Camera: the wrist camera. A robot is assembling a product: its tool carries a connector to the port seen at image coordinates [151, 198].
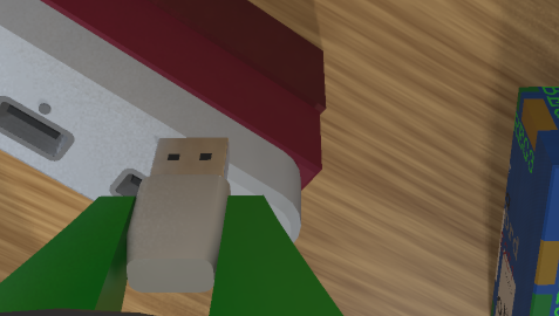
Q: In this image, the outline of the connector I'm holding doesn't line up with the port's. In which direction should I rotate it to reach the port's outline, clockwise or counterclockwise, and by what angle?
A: Clockwise, 38°.

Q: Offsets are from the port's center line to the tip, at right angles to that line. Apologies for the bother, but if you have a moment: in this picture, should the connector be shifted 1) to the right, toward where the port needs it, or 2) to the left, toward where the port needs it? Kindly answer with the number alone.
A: 2

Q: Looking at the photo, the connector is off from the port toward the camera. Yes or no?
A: Yes

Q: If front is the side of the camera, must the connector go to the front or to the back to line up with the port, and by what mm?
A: To the back, 12.9 mm.

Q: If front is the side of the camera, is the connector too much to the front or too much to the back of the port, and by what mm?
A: Too much to the front, 12.9 mm.
